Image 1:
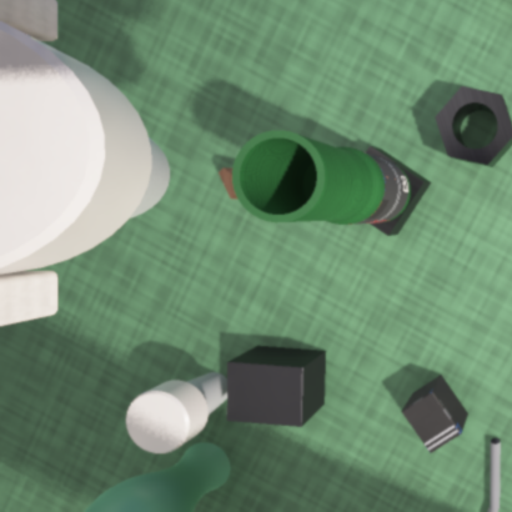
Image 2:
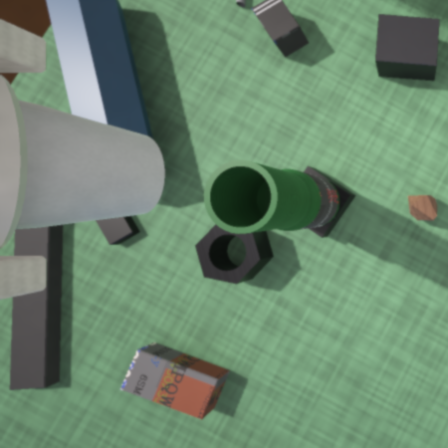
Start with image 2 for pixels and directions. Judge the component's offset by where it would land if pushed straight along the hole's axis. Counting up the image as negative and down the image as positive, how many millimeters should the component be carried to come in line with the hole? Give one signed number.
+4 mm
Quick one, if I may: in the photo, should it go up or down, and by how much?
Down, 4 mm
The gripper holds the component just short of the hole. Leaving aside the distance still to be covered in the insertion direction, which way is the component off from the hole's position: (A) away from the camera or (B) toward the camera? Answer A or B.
B
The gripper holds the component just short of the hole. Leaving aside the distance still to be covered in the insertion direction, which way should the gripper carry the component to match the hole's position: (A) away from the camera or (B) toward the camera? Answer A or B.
A
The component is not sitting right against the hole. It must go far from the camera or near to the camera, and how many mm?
Far from the camera, by 3 mm.
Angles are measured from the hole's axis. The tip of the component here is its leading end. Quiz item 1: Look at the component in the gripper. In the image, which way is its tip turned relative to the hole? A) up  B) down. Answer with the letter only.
A
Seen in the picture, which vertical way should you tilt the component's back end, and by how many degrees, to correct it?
Up, 3°
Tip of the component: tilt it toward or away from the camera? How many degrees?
Away, 21°
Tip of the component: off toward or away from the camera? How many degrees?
Toward, 21°
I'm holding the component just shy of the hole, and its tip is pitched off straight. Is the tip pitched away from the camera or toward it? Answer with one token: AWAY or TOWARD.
TOWARD
